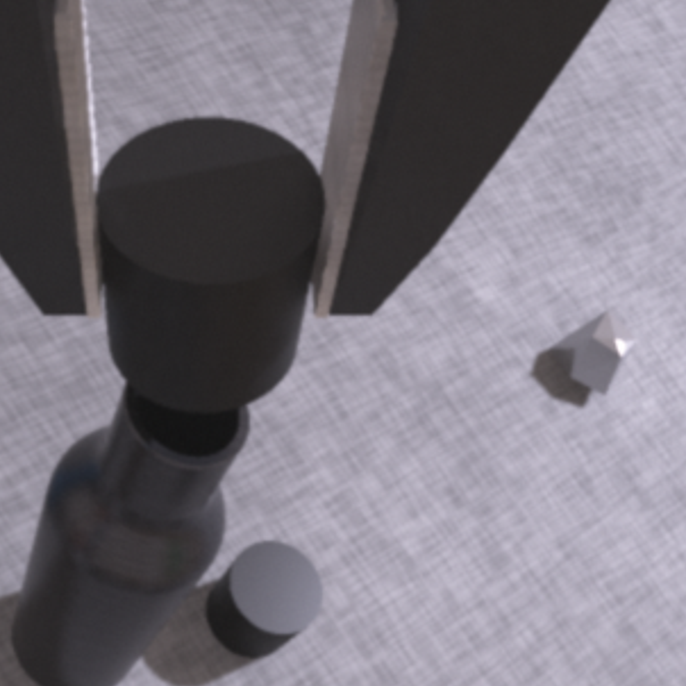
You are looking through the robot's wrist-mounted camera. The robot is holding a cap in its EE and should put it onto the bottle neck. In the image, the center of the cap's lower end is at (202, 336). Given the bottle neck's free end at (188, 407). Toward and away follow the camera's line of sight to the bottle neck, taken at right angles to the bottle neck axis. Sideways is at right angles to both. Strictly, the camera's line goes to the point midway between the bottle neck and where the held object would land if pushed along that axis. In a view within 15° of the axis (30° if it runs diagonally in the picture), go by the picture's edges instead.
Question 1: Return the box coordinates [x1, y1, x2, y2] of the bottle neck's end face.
[125, 352, 248, 465]
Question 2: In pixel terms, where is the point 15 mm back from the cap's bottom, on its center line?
(207, 245)
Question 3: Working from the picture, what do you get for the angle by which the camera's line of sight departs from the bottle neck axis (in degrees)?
39
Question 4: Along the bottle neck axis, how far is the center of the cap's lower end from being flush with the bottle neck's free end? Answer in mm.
10.9 mm
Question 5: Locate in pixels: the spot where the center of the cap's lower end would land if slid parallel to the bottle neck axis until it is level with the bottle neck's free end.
(181, 383)
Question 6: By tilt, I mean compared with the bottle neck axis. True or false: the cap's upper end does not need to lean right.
false
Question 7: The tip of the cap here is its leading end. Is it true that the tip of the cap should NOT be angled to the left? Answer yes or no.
no
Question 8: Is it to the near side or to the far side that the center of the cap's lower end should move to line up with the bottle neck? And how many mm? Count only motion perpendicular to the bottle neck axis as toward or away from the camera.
3.4 mm to the near side
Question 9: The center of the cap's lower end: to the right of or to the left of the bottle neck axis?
Left
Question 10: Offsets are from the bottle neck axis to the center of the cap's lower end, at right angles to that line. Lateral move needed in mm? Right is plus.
2.6 mm
